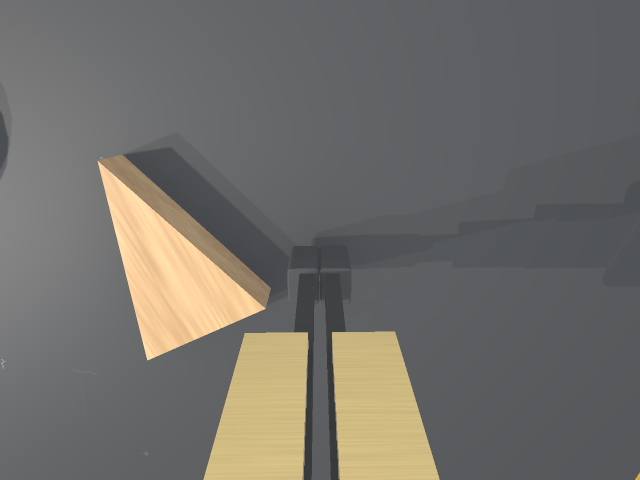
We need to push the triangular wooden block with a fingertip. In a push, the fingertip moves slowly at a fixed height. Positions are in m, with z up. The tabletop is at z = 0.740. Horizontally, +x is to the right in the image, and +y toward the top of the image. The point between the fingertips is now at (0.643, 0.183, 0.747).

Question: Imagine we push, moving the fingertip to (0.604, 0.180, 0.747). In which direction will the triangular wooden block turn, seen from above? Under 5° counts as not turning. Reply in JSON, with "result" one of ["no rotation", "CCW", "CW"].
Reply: {"result": "CW"}

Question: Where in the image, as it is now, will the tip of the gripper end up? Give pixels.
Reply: (213, 269)

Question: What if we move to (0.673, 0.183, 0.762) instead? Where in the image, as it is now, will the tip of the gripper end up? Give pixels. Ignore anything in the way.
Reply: (407, 277)
